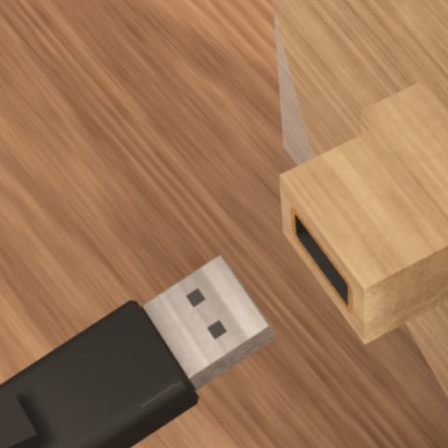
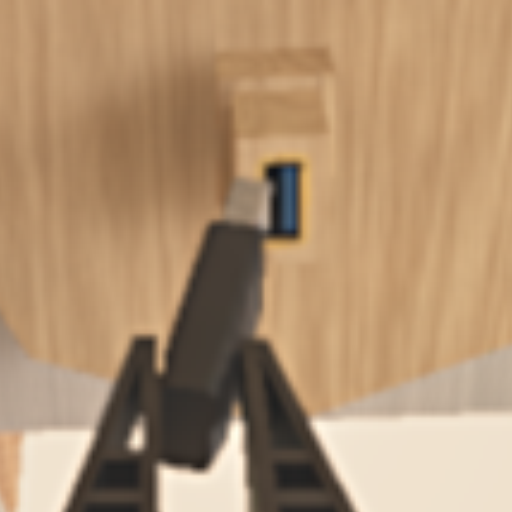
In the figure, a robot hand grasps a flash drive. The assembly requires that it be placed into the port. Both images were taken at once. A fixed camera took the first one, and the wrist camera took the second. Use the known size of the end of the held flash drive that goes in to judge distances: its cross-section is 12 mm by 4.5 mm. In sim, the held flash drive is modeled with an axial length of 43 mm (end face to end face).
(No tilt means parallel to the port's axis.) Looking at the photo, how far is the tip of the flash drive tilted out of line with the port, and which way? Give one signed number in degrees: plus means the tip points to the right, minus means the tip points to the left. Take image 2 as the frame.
12°
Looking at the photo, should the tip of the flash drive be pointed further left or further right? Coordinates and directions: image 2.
It should be pointed further left.
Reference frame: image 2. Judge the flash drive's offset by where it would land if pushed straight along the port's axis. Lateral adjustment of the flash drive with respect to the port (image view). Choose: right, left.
Right
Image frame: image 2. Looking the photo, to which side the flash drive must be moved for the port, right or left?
Right
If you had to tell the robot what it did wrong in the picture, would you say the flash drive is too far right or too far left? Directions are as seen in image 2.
I'd say it's too far left.
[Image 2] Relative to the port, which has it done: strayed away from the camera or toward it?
toward
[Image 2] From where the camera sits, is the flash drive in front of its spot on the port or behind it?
in front
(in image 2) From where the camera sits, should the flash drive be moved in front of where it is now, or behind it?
behind
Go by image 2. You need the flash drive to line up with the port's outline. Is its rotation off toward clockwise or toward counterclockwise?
It's off toward clockwise.
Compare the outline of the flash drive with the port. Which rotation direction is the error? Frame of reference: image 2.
Clockwise
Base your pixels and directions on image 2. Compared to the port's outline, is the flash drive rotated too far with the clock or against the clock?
with
